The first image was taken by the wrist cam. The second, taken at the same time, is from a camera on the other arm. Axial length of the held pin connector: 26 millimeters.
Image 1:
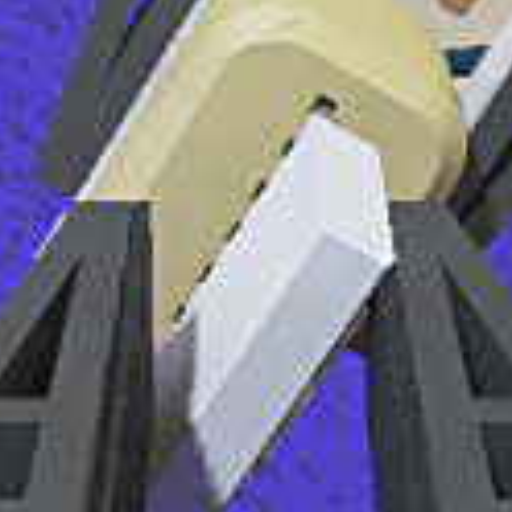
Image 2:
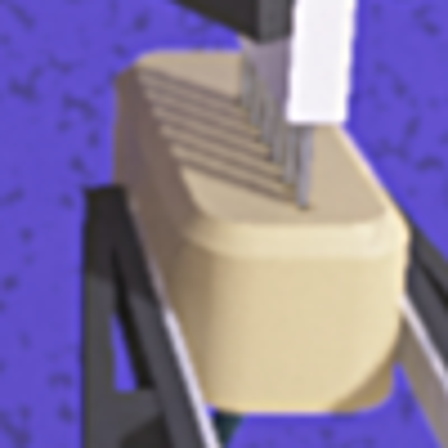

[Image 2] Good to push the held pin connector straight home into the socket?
Yes. It's lined up and straight, so slide it straight in.

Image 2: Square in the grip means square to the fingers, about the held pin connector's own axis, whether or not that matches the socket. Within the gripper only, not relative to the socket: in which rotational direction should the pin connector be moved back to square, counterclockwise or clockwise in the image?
Counterclockwise

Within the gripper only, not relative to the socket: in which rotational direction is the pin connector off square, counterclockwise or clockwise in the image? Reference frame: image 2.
Clockwise
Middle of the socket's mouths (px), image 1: [254, 217]
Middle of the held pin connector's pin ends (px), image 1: [252, 220]
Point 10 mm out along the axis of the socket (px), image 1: [253, 279]
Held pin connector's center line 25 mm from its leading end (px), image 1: [251, 393]
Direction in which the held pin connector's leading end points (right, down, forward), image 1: [0.00, -0.34, 0.94]
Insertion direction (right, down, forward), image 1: [0.00, -0.34, 0.94]
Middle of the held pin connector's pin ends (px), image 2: [271, 150]
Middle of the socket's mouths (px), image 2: [271, 153]
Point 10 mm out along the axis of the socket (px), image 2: [279, 48]
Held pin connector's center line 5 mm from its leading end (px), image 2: [274, 98]
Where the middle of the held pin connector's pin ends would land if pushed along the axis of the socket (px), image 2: [271, 152]
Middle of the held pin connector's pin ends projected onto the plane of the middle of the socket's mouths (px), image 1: [252, 219]
